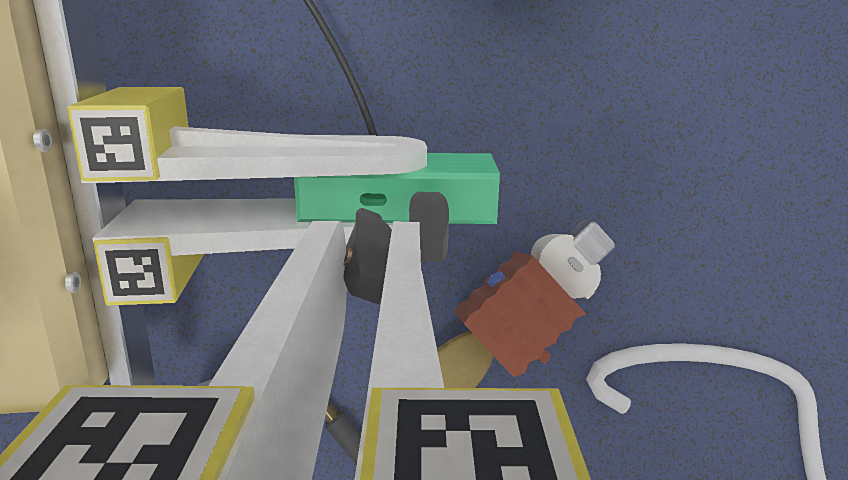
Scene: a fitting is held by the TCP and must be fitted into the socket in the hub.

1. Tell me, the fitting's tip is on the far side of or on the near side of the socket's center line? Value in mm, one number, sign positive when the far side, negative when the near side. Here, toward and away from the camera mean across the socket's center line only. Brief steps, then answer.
Tip at [369, 216], socket at [373, 199]
Gap along the axis ≈ 8.7 mm
Pushed straight in, it lands at [371, 204]
Its miss has a component of 5.2 px to the far side
Scale that way ≈ 3.8 px/mm
Offset = 5.2 / 3.8 = 1.4 mm
Final answer: 1.4
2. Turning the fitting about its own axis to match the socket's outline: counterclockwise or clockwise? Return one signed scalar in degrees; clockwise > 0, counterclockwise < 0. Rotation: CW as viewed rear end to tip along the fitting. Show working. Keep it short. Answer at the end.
Across its tip, its midline runs from [356, 211] to [381, 220]
Matched to the socket, that would run from [355, 216] to [382, 215]
So it's rolled about 23° clockwise
Final answer: -23
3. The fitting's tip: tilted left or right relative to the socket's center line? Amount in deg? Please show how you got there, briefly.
Tip at [369, 216]
30 mm back along its center line: [369, 268]
If it were straight, that would be at [356, 268]
The difference has a component of 13.0 px right
At about 5.27 px/mm, that's 13.0 / 5.27 = 2.5 mm
Its rear end leans asin(2.5 / 30) = 5° that way, so its tip points left
Final answer: left, 5 degrees
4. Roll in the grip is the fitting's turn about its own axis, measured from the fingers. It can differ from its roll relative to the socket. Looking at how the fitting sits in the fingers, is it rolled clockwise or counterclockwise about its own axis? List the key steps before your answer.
Across its tip, its midline runs from [356, 211] to [381, 220]
Square in the fingers, that would run from [355, 216] to [382, 215]
So it's rolled about 23° clockwise
Final answer: clockwise
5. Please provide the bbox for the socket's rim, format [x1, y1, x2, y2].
[359, 193, 386, 206]
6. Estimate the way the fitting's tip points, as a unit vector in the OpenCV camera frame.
[-0.09, -0.36, 0.93]
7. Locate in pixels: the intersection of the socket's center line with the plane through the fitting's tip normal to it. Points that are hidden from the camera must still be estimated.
[370, 210]
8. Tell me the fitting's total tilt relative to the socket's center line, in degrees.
5 degrees
